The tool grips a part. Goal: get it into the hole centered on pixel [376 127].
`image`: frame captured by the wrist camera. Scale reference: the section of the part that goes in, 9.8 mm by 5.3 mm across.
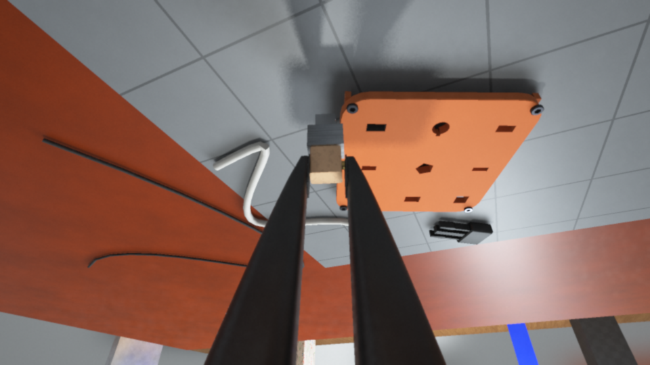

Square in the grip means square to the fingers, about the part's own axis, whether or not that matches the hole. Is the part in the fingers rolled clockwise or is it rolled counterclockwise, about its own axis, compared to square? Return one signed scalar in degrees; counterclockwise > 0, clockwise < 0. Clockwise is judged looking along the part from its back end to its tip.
+3

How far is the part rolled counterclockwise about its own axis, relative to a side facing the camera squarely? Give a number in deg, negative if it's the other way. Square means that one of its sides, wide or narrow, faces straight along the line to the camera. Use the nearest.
+3

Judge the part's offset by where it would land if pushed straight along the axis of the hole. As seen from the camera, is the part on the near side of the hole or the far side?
near

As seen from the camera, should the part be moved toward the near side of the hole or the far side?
far

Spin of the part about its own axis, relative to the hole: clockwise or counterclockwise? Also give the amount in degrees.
3° counterclockwise

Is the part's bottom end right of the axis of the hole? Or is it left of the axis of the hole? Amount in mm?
25.1 mm left

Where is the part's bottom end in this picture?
[325, 117]

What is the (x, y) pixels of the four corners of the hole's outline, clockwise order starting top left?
[367, 123], [386, 123], [385, 131], [366, 131]

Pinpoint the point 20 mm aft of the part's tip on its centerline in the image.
[325, 148]

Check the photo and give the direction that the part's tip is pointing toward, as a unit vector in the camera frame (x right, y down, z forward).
[-0.01, -0.81, 0.59]

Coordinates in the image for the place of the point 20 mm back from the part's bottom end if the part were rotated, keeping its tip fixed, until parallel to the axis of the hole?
[325, 148]

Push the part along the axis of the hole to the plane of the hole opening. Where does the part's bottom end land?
[325, 113]
